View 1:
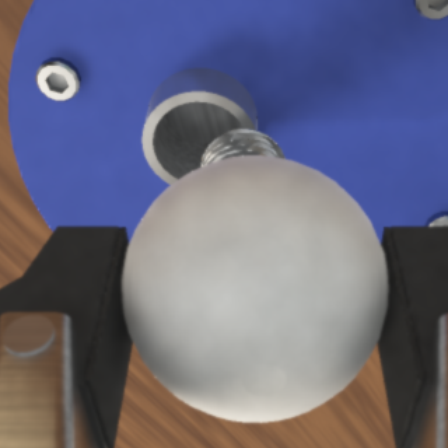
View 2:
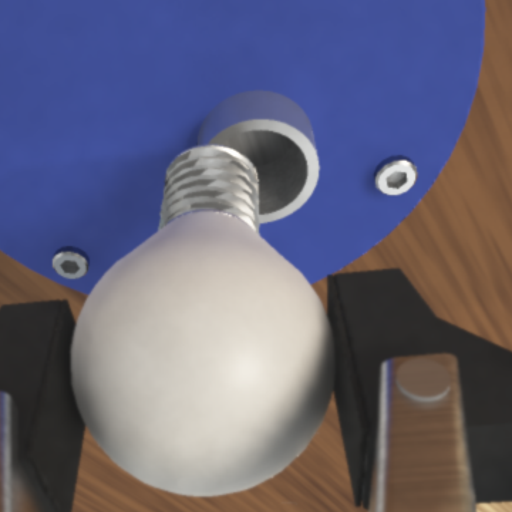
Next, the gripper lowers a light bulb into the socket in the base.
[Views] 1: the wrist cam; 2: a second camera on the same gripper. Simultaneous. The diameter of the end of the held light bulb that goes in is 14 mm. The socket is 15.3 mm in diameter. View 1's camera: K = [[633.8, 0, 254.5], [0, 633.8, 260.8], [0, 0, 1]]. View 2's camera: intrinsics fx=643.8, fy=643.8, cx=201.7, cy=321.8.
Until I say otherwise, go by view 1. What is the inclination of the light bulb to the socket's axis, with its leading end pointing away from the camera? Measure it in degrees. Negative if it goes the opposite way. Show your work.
Leading end at (243, 167)
30 mm back along its center line: (254, 278)
If it were straight, that would be at (244, 299)
The difference has a component of 20.6 px towards the camera
At about 6.01 px/mm, that's 20.6 / 6.01 = 3.4 mm
Its back end leans asin(3.4 / 30) = 7° that way, so its leading end points away from the camera
Final answer: 7

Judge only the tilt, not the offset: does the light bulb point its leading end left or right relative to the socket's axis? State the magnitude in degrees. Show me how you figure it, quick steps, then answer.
Leading end at (243, 167)
30 mm back along its center line: (254, 278)
If it were straight, that would be at (244, 299)
The difference has a component of 8.1 px right
At about 8.22 px/mm, that's 8.1 / 8.22 = 1.0 mm
Its back end leans asin(1.0 / 30) = 2° that way, so its leading end points left
Final answer: left, 2 deg

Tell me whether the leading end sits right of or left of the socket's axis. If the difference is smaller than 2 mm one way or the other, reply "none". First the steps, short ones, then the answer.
Leading end at (243, 167), socket at (200, 145)
Gap along the axis ≈ 3.3 mm
Pushed straight in, it lands at (243, 156)
Its miss has a component of 43.0 px right
Scale that way ≈ 6.2 px/mm
Offset = 43.0 / 6.2 = 6.9 mm
Final answer: right

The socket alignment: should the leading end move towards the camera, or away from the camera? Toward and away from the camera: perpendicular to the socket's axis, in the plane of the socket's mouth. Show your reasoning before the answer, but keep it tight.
View 1: leading end at (243, 167), socket at (200, 145)
View 2: leading end at (211, 179), socket at (257, 174)
Let g be the gap along the axis, d the offset away from view 1's camera, and s the offset to the right in view 1
s ≈ 6.9 mm
In view 1 it looks 2.7 mm out along the axis: 0.51 g + 0.86 d - 0.06 s = 2.7
In view 2 it looks 0.0 mm out along the axis: 0.56 g - 0.83 d - 0.06 s = 0.0
Solving: g = 3.2 mm, d = 1.7 mm
Final answer: towards

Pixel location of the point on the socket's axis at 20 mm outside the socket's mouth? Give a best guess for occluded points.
(193, 220)

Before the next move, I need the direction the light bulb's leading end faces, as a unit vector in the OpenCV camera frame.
[-0.06, -0.56, 0.82]

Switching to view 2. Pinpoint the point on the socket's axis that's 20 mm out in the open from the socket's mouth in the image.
(264, 262)

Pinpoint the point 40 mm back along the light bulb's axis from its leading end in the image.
(200, 423)

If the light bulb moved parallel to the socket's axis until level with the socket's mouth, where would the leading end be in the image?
(211, 167)
